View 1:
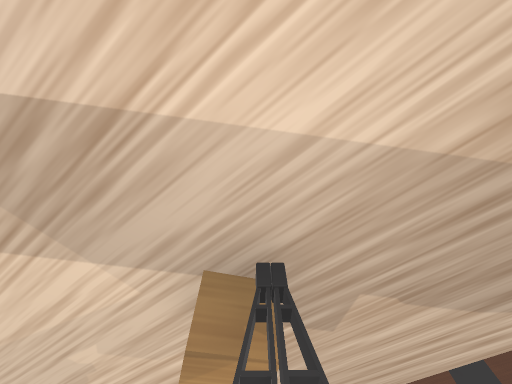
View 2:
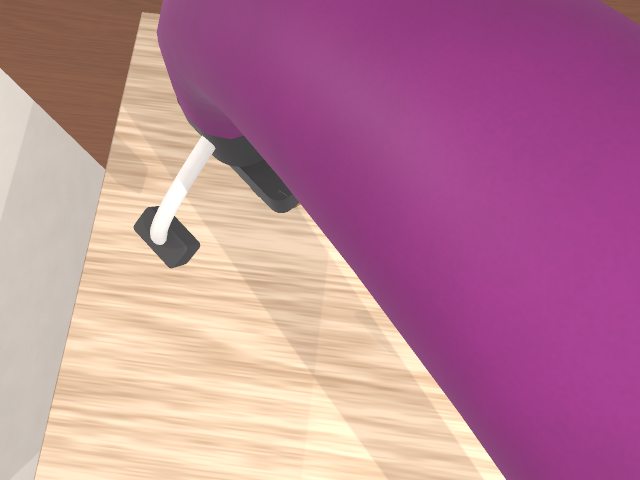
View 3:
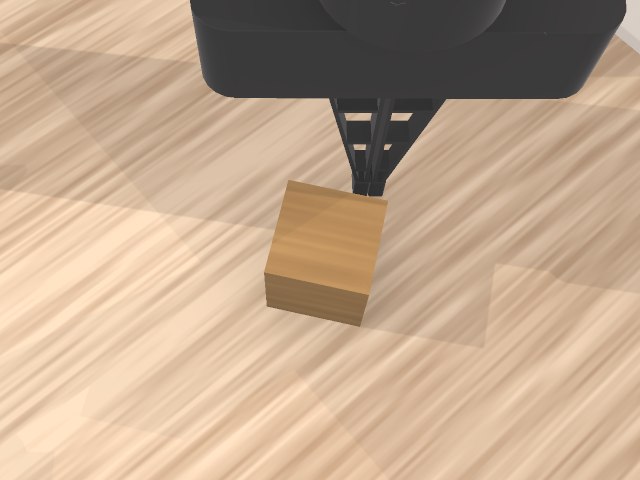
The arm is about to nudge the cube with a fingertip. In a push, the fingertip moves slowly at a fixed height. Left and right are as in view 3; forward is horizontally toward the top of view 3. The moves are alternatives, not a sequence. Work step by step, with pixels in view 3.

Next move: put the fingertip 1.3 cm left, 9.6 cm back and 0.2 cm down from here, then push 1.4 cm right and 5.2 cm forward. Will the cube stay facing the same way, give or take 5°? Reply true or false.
Center of mass: [325, 255]
Path: [342, 385] to [372, 272]
Looking along the push, its line passes 2.2 cm right of the center of mass.
Pushing on the right turns it counterclockwise.
Answer: false

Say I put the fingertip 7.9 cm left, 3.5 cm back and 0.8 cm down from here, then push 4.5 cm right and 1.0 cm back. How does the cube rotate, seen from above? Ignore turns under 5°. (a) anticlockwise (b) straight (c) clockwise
Center of mass: [325, 255]
Path: [198, 256] to [294, 277]
Looking along the push, its line passes 0.7 cm right of the center of mass.
Pushing on the right turns it counterclockwise.
Answer: a

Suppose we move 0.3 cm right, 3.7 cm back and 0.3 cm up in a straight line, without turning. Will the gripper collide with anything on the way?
Path of the gripper's tip: [367, 184] to [376, 253]
Height above the table: 1.3 cm to 1.6 cm
After 1.6 cm, a finger hits the cube at [358, 225].
Answer: Yes
